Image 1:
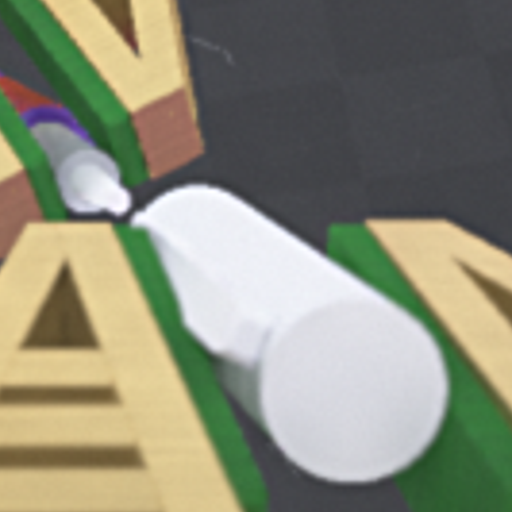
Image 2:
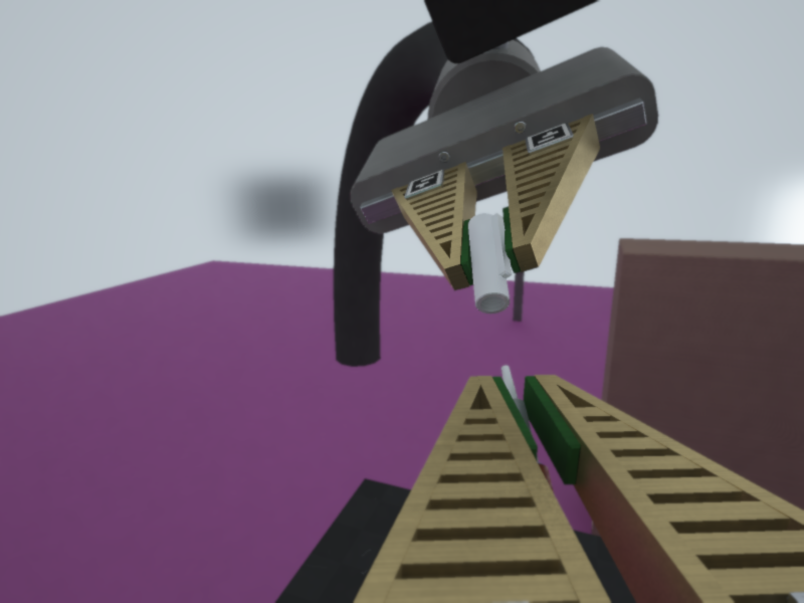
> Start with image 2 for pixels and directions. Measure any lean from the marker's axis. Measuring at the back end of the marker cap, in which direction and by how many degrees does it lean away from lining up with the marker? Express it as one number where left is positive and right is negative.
-4°
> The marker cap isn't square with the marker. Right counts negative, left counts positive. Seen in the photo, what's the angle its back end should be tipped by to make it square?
4°
